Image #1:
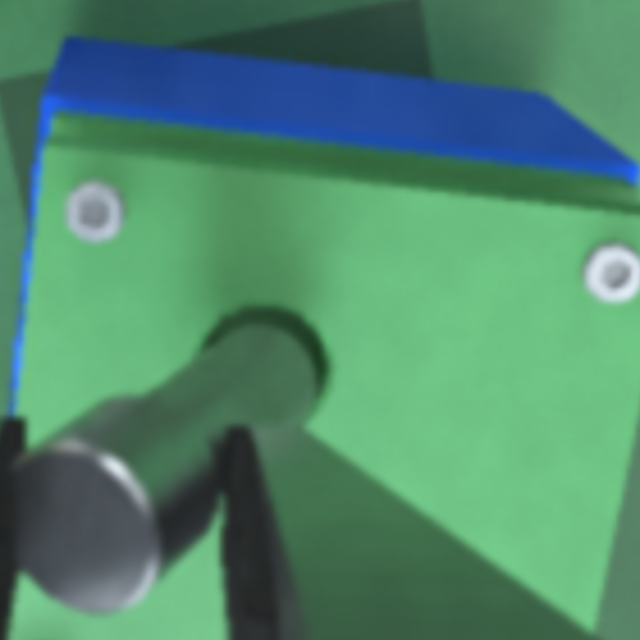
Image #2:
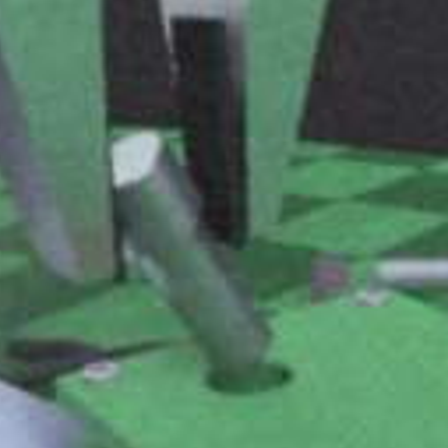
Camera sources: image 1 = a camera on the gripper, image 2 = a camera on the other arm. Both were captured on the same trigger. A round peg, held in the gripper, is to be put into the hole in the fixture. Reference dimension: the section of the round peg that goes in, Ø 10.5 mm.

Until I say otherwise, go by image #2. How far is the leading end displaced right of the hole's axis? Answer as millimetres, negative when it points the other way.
0

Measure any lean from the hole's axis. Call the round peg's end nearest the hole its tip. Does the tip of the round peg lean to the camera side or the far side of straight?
It leans to the far side, by 16°.

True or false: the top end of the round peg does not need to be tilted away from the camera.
False

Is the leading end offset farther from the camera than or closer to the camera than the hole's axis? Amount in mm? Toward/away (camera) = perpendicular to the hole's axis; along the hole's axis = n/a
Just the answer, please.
Farther, 1 mm

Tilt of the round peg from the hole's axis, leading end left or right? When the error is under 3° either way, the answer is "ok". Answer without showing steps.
Right

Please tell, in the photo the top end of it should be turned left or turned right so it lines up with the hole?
right
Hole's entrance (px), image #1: (263, 370)
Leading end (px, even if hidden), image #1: (266, 376)
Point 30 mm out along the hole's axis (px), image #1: (289, 509)
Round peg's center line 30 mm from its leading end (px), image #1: (110, 502)
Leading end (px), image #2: (243, 350)
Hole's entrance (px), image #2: (248, 375)
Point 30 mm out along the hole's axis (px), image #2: (228, 175)
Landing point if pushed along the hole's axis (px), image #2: (246, 373)
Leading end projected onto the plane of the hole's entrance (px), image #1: (263, 362)
